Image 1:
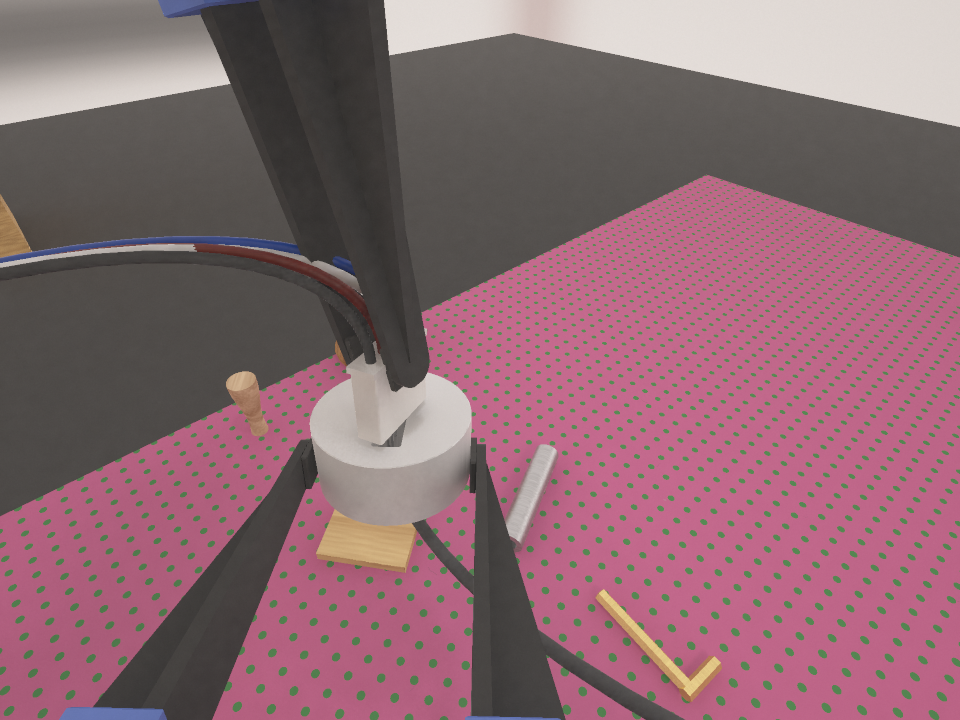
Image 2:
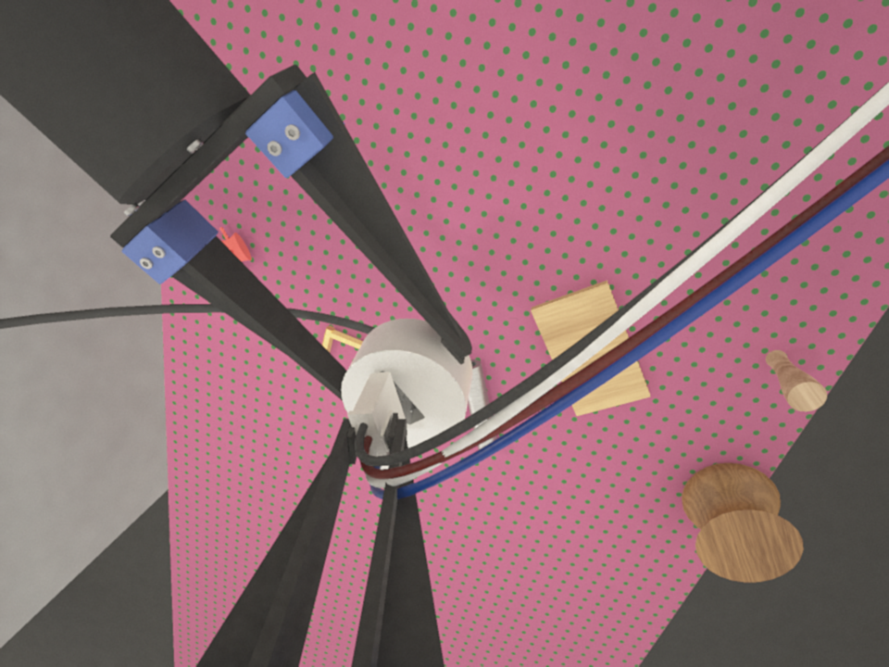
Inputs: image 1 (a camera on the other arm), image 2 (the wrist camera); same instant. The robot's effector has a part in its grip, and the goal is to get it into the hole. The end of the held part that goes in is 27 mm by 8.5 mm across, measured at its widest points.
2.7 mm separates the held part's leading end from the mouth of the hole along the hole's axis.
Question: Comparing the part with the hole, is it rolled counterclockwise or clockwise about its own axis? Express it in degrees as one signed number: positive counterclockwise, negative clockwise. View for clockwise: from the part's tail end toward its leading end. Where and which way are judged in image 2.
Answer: -24

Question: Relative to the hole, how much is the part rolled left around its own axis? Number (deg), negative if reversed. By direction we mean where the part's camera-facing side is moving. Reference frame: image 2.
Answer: -24

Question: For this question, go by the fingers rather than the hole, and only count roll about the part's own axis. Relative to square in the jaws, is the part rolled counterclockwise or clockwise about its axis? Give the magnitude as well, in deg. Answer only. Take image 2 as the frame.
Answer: 12 degrees counterclockwise

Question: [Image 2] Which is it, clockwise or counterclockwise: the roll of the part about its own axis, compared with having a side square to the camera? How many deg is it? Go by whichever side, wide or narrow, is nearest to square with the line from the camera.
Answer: 32 degrees counterclockwise

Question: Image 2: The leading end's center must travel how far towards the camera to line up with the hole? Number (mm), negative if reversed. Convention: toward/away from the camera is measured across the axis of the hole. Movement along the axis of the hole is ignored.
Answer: -0.6

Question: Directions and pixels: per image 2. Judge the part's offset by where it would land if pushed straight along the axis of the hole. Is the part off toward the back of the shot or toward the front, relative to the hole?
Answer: Toward the front

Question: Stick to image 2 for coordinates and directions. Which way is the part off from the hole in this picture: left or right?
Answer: left

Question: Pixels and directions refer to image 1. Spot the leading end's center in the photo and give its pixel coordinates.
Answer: [394, 416]

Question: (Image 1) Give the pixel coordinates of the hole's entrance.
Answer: [392, 418]

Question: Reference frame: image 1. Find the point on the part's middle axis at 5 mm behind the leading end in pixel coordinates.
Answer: [393, 403]

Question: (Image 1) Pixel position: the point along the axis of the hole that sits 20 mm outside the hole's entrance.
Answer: [388, 365]

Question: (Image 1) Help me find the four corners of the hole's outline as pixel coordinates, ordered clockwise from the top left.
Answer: [385, 392], [411, 393], [400, 447], [370, 446]

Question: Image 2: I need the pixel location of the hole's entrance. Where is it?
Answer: [396, 398]

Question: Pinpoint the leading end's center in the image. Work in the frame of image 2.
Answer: [389, 399]

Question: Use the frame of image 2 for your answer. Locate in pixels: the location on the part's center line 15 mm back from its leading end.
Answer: [379, 425]

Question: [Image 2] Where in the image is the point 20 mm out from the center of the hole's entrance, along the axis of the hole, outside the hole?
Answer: [383, 433]

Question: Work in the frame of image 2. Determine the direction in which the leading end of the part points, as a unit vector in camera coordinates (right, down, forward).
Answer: [0.16, -0.53, 0.83]

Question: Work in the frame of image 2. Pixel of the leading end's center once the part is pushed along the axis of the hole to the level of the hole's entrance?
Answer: [390, 395]

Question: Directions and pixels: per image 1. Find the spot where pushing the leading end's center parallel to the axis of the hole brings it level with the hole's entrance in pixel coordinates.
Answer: [394, 423]

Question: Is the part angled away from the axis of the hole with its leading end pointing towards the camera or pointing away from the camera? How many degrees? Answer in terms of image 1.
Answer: 0 degrees
